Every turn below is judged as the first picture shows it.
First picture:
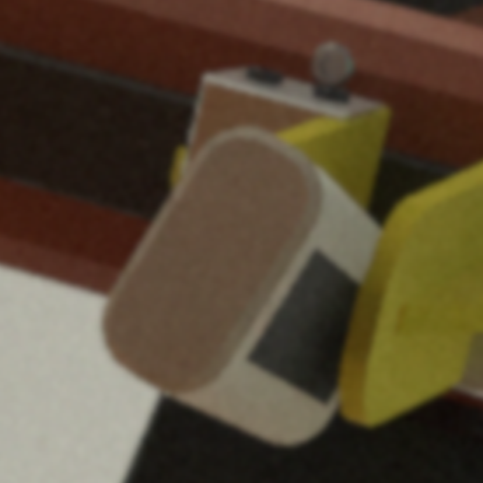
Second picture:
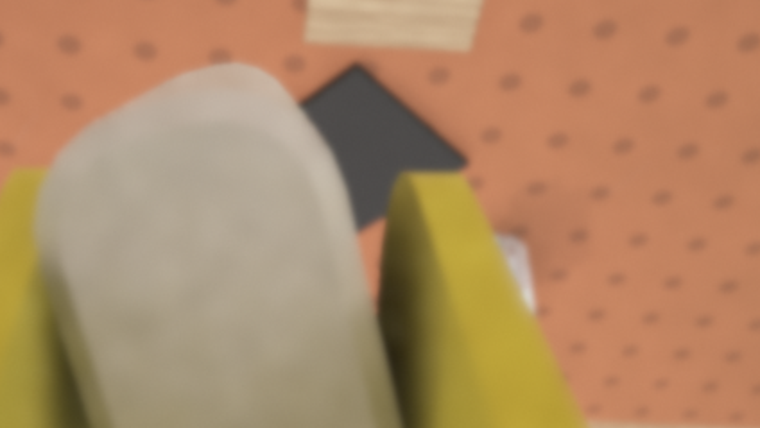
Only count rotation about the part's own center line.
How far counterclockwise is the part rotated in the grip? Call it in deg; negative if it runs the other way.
-15
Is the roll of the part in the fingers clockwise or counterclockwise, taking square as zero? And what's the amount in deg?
clockwise, 15 deg
